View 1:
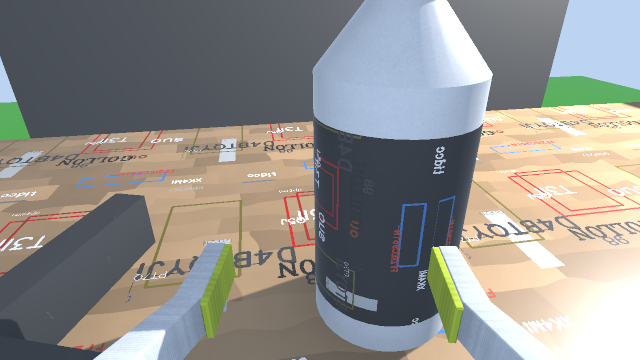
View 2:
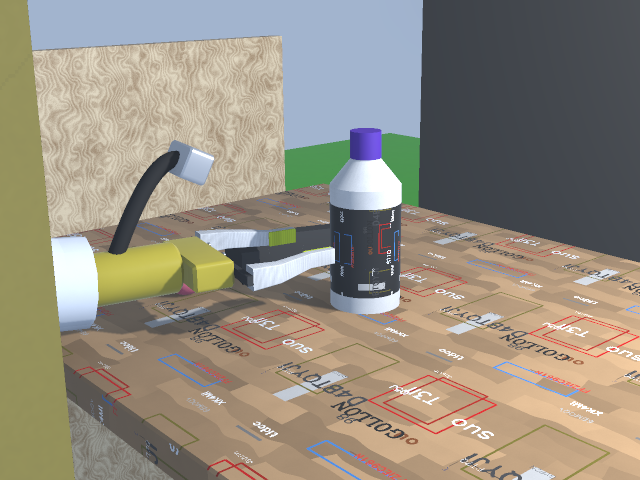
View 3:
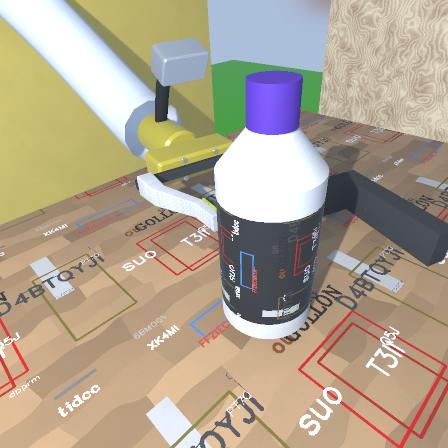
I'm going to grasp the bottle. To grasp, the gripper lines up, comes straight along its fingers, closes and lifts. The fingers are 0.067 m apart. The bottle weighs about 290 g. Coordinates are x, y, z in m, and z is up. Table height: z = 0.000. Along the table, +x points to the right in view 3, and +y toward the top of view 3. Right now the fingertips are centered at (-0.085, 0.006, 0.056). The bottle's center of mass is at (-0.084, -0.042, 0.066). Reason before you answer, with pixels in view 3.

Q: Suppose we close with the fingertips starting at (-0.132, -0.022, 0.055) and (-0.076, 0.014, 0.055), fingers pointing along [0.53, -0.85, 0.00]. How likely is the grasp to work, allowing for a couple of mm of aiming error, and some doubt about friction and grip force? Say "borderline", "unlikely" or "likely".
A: Open fingertips: (196, 230) and (270, 201)
Their height above the table: 0.055 m
Way in: clear.
Between the pads: nothing. They close 0.010 m short of it.
Answer: unlikely
